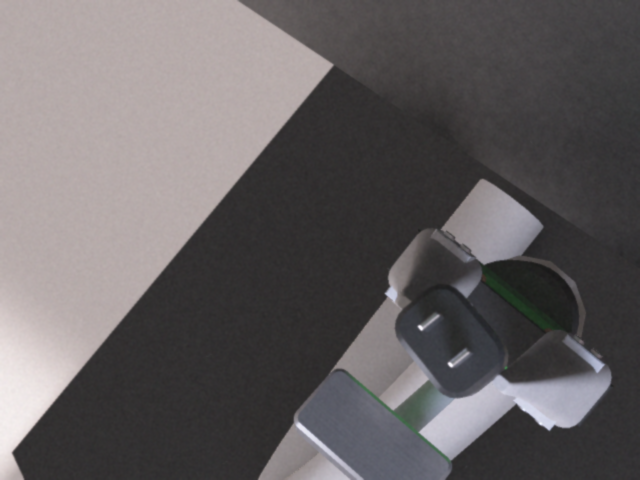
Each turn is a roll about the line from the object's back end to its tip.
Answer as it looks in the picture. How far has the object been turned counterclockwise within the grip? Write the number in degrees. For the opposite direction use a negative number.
-11
